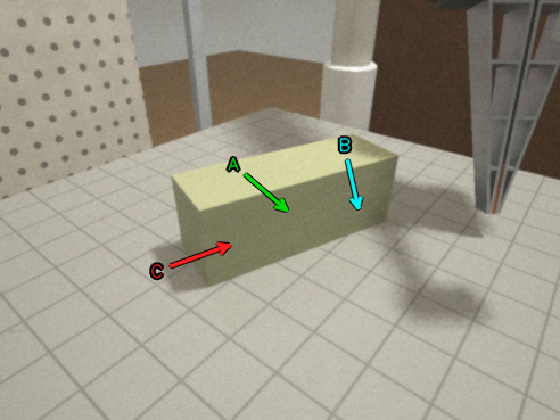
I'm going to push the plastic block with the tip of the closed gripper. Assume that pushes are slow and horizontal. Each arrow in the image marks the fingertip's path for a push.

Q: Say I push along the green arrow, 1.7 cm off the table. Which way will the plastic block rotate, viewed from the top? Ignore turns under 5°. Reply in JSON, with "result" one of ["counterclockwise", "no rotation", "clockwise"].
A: {"result": "no rotation"}
